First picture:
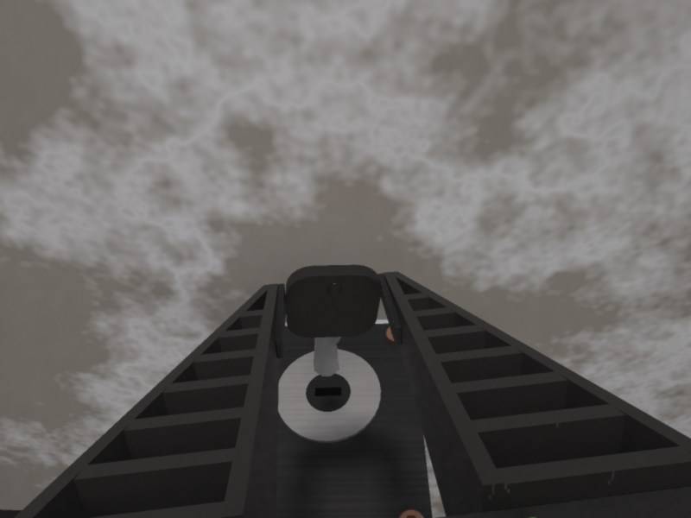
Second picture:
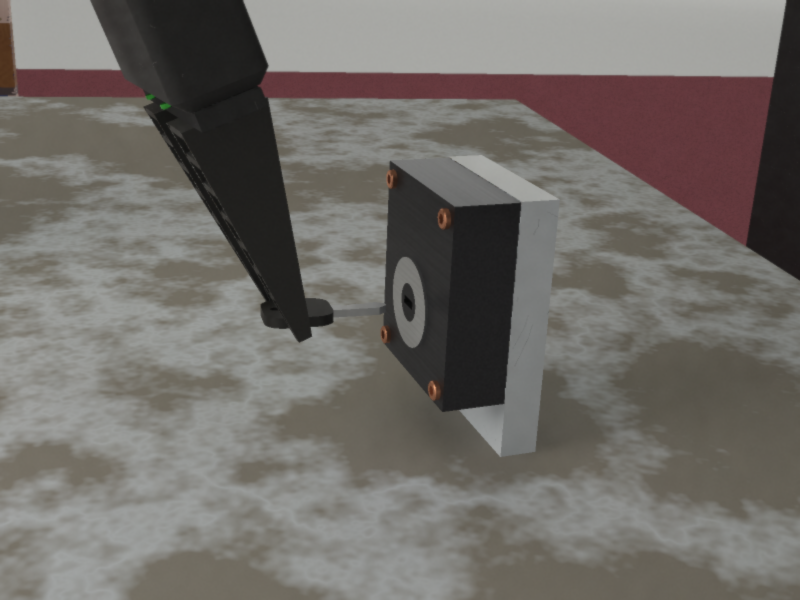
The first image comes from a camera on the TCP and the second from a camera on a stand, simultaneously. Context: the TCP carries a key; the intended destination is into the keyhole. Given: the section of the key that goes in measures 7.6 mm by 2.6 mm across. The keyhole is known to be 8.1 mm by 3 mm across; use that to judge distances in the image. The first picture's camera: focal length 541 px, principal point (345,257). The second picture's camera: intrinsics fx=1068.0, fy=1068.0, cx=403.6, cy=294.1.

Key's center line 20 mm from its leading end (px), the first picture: (330,329)
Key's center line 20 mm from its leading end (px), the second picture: (328,311)
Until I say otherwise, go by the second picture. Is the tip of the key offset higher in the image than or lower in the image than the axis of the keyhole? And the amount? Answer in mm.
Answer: 1.1 mm lower
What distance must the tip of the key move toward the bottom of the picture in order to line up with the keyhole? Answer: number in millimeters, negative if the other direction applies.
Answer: -1.1
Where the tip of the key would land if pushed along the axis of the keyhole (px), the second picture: (408,305)
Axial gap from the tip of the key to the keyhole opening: 8.5 mm
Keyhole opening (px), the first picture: (328,391)
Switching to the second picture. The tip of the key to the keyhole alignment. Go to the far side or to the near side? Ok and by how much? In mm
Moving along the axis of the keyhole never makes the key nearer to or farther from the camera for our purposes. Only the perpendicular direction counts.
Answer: 0.4 mm to the near side
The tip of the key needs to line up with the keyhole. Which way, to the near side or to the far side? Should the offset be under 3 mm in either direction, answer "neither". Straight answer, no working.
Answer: neither
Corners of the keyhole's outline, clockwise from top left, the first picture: (315,387), (341,387), (341,395), (314,396)
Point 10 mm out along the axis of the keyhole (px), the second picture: (381,304)
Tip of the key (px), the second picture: (385,307)
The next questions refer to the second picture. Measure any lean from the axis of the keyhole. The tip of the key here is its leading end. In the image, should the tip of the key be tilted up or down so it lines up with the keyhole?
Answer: up
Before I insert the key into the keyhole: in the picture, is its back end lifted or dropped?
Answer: Lifted
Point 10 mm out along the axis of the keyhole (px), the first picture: (326,373)
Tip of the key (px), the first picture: (326,372)
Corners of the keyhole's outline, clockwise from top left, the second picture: (404,294), (412,302), (412,310), (404,302)
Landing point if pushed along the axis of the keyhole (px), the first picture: (328,388)
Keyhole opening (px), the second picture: (408,302)
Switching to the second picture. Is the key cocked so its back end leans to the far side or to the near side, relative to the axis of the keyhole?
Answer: Far side
